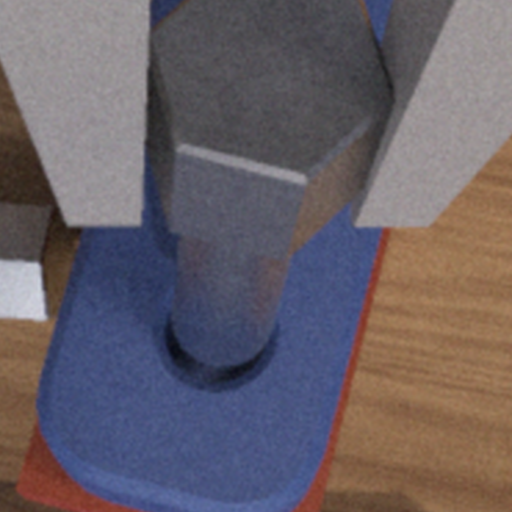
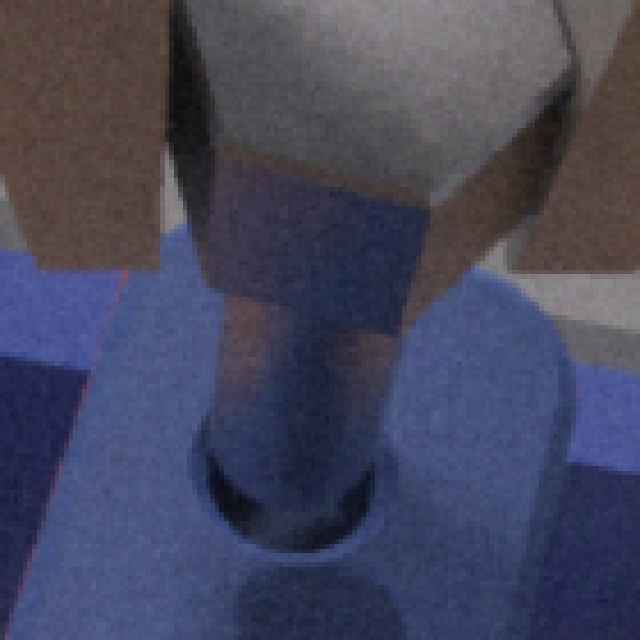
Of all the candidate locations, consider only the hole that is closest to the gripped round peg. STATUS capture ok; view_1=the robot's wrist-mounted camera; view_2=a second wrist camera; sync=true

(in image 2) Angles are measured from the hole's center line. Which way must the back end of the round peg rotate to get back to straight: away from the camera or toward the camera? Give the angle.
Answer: Away from the camera, 7°
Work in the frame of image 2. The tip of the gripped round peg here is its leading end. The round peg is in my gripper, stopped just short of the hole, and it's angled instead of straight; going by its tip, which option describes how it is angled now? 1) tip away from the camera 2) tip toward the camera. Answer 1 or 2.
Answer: 1
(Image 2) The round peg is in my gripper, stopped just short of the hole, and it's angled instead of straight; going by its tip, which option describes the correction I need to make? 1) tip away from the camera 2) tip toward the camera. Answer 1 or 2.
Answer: 2
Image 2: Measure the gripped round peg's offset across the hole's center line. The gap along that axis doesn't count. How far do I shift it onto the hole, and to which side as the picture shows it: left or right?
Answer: 0.7 mm to the right
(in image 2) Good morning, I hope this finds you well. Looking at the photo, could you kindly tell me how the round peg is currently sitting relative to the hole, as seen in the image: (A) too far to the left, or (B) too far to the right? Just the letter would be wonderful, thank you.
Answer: A
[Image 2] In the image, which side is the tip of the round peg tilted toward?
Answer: Right
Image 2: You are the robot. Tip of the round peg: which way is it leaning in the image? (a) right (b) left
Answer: a
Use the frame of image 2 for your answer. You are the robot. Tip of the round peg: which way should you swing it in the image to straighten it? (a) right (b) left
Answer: b
